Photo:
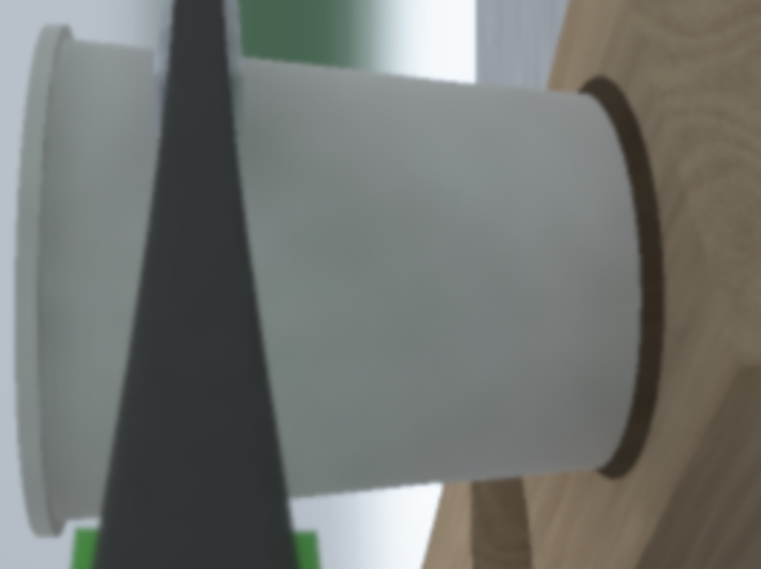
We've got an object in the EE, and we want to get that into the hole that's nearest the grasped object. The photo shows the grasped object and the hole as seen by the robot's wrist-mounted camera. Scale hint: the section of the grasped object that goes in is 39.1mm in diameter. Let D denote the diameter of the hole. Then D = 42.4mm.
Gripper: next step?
It's lined up and straight, so guide it straight in.
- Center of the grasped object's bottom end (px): (580, 278)
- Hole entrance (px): (598, 274)
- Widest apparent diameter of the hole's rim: 403 px
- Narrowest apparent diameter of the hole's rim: 115 px
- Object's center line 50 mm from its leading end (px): (108, 275)
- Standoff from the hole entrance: 2.1 mm
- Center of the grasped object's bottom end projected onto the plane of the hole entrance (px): (600, 278)
